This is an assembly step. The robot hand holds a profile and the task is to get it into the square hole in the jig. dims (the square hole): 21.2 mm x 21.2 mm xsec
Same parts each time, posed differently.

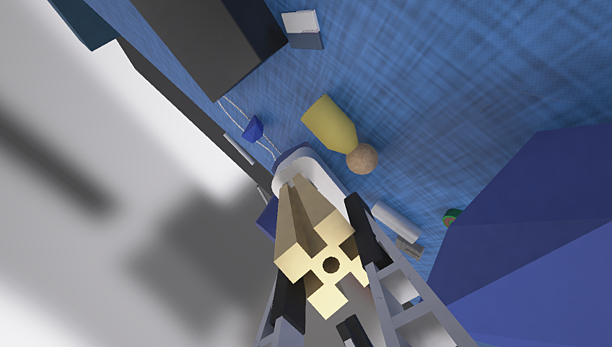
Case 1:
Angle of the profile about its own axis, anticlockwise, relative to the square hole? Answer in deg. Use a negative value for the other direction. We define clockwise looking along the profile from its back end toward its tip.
0
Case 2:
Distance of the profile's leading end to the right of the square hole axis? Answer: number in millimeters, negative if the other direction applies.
-2
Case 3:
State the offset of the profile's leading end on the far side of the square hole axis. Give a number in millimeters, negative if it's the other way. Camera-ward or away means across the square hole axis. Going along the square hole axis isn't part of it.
-1
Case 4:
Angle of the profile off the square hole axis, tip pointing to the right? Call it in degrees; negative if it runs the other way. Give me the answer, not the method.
-4
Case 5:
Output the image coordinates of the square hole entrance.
[300, 187]
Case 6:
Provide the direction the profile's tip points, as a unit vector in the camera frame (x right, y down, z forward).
[-0.06, -0.08, 0.99]

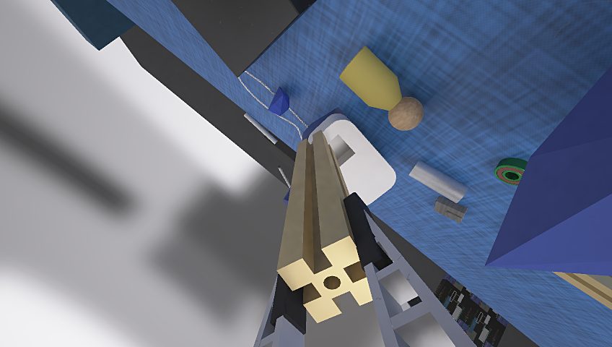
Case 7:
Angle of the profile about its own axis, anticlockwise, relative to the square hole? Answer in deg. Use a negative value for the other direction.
-13
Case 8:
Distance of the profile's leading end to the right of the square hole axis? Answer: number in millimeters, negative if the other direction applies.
-17
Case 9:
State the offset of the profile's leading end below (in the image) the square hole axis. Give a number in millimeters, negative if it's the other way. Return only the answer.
-7
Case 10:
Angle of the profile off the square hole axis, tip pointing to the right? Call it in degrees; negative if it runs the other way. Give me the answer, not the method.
0
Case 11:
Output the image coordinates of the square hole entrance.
[336, 152]
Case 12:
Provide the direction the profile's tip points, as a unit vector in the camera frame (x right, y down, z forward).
[0.04, -0.35, 0.94]

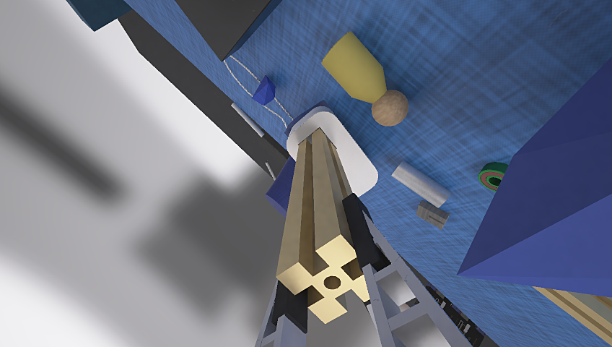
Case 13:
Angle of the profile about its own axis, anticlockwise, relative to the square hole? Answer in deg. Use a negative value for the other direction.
0
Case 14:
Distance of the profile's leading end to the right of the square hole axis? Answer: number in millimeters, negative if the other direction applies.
0
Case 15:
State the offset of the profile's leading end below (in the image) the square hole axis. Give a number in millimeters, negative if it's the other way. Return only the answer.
0
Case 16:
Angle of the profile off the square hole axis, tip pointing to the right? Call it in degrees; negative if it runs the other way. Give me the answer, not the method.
0
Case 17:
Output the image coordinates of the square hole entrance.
[317, 146]
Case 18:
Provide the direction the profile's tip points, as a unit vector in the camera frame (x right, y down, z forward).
[0.04, -0.36, 0.93]

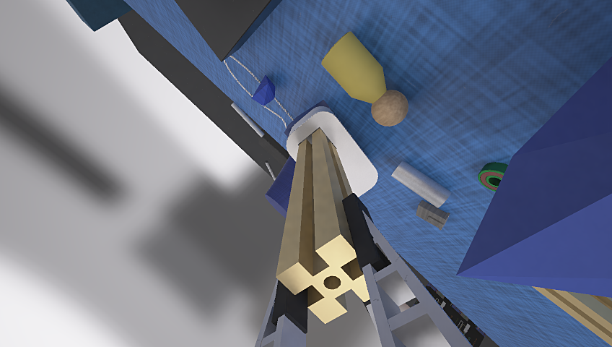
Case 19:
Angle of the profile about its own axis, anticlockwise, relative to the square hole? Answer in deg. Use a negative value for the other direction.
0
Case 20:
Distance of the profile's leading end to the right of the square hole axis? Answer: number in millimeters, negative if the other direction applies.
0
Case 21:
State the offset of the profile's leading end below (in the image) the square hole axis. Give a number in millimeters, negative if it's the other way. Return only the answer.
0
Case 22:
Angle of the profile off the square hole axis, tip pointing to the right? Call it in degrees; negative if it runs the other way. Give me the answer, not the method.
0
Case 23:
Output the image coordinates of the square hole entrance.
[317, 146]
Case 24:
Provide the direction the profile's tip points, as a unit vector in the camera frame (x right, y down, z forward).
[0.04, -0.36, 0.93]

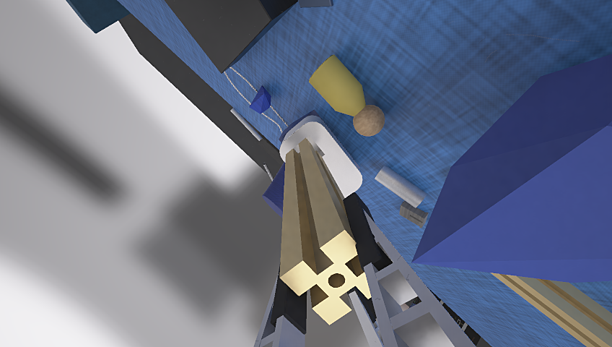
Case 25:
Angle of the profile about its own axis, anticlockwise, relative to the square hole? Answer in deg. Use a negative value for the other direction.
0
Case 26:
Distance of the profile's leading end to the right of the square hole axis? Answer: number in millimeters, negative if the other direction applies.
-2
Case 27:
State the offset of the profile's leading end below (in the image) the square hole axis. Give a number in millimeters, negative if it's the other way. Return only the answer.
-3
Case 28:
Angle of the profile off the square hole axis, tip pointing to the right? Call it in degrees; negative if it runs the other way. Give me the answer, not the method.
-5
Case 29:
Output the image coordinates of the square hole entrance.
[307, 152]
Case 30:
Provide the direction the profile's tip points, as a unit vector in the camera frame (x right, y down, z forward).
[-0.04, -0.30, 0.95]

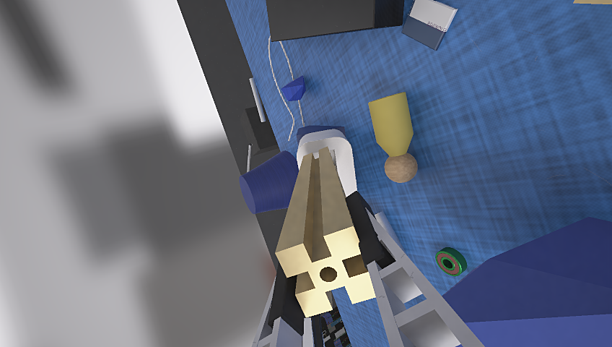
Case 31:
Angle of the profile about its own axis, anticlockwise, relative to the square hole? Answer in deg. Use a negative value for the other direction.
12
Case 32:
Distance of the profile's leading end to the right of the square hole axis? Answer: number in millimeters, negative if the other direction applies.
-2
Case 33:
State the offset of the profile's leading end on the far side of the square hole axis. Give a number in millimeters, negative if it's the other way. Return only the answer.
-4
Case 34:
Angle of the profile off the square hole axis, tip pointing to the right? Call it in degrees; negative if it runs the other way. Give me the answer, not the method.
0
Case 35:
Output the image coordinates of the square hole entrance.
[323, 164]
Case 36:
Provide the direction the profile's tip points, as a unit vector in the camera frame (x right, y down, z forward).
[0.07, -0.25, 0.97]

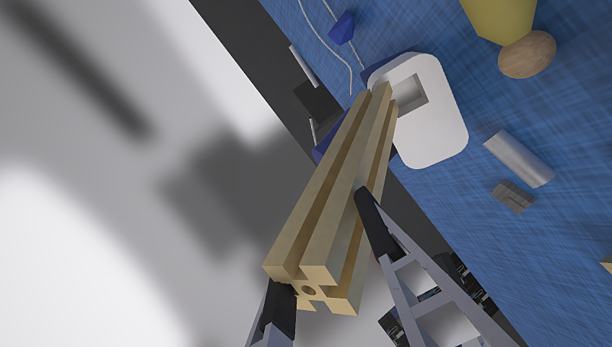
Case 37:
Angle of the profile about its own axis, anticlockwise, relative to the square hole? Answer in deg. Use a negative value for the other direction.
-6
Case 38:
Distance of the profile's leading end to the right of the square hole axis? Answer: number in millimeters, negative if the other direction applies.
-18
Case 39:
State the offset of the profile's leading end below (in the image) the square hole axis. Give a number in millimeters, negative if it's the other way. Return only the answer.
3
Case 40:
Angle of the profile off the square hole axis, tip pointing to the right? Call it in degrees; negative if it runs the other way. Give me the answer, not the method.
11
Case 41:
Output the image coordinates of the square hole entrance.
[406, 96]
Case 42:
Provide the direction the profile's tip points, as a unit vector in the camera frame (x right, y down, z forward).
[0.36, -0.58, 0.73]

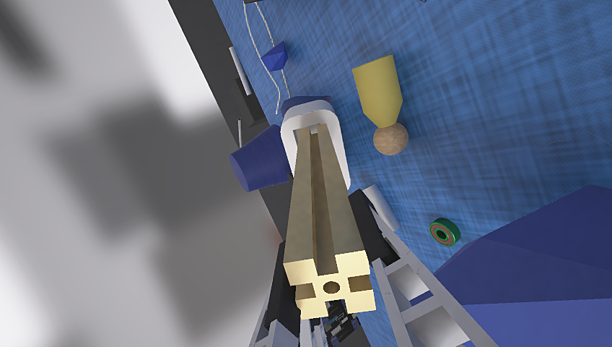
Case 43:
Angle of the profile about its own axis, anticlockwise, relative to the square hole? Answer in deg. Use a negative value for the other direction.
-2
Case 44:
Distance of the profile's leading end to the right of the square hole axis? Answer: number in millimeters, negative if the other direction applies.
5
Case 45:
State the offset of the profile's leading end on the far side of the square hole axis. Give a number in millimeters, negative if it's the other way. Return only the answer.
-1
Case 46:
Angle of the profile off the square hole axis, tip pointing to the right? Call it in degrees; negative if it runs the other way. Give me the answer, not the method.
0
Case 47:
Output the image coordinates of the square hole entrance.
[309, 139]
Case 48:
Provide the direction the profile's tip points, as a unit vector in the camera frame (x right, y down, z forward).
[0.03, -0.41, 0.91]
